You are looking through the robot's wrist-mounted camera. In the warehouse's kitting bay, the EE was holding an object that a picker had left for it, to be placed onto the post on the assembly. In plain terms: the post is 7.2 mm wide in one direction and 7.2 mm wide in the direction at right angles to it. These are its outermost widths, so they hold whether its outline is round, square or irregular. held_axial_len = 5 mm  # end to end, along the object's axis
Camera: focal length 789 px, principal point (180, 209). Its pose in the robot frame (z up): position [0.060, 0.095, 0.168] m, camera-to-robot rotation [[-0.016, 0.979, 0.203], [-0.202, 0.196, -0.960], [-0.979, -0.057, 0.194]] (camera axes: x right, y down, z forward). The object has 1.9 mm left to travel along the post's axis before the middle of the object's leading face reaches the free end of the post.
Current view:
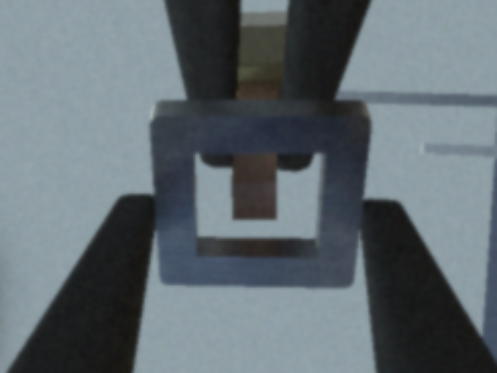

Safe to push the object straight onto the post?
Yes. It's lined up and straight, so slide it straight on.
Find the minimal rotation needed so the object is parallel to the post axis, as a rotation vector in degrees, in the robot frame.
[1, -1, 0]
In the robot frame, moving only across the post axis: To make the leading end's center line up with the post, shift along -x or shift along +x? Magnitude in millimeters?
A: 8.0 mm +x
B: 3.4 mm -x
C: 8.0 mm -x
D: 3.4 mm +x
D
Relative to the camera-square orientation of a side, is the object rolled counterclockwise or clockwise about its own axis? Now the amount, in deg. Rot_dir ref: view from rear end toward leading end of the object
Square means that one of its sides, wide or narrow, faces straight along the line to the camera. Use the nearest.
2° clockwise
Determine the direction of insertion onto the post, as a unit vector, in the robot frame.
[-0.40, -0.91, 0.10]
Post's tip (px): (254, 201)
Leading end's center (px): (257, 188)
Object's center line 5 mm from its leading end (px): (257, 207)
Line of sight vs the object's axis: 34°
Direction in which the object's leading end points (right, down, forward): [0.07, -0.57, 0.82]
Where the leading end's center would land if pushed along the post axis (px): (257, 182)
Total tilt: 1°
